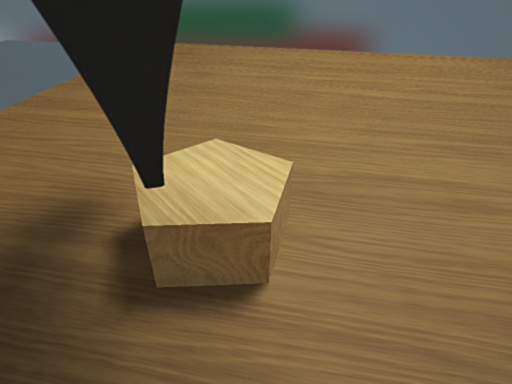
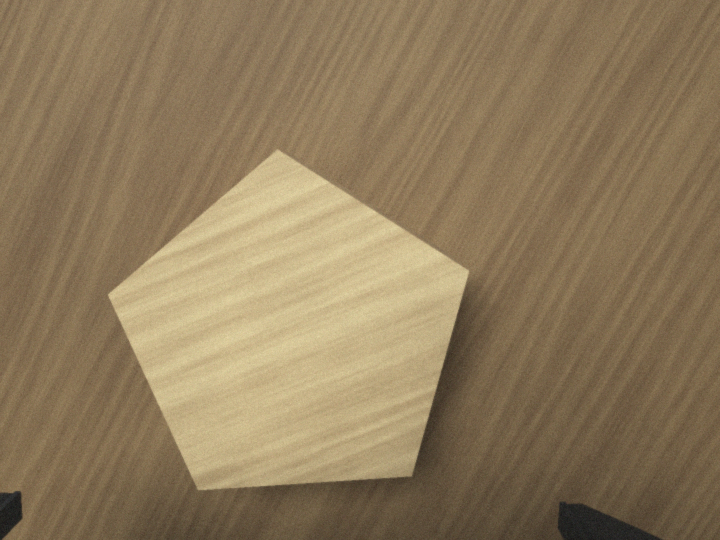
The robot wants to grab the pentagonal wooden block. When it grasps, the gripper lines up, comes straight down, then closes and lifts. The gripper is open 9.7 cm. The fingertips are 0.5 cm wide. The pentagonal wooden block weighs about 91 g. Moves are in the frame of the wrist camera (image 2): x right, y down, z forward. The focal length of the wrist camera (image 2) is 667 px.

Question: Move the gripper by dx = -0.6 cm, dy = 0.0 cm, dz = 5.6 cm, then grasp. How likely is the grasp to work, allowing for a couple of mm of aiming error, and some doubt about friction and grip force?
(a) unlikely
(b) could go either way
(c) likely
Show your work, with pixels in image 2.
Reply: Open fingertips: [105, 429] and [472, 437]
Their height above the table: 1.3 cm
Way in: clear.
The fingers overlap it by 2.2 cm from their tips.
Width at the pads: 5.2 cm
Once gripped, the pads press on it about 20° from head-on.
Weight: about 91 g
Center of mass: [299, 322], 3.2 cm horizontally from the middle of where it's gripped
The pads can hold that.
Answer: c

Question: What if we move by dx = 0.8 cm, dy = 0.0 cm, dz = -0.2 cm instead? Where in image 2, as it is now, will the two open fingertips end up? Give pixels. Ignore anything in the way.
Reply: [62, 509] and [607, 519]

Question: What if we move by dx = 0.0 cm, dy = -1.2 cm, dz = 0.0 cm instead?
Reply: [22, 435] and [558, 446]
